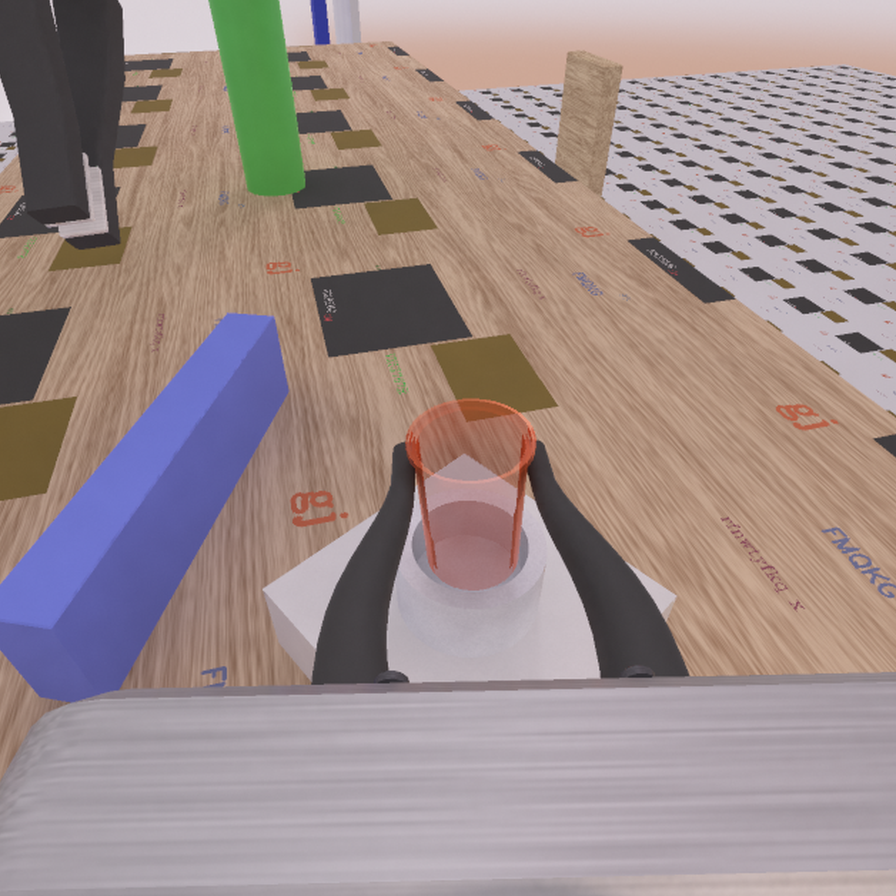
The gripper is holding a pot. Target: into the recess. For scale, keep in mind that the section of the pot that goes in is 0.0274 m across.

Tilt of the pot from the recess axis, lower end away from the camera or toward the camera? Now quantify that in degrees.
0°

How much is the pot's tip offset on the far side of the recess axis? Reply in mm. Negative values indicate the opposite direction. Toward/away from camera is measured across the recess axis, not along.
-9.0

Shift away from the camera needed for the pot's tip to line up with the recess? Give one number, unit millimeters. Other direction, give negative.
9.0

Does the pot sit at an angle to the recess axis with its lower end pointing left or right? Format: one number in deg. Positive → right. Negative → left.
3

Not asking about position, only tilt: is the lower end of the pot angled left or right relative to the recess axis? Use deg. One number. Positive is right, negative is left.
3
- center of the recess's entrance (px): (469, 543)
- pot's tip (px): (472, 552)
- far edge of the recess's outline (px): (472, 500)
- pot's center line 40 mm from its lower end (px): (470, 452)
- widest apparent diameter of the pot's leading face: 91 px
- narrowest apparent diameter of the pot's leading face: 72 px
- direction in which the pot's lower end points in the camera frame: [0.06, 0.77, 0.63]
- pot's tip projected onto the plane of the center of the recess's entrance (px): (471, 566)
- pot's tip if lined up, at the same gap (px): (470, 528)
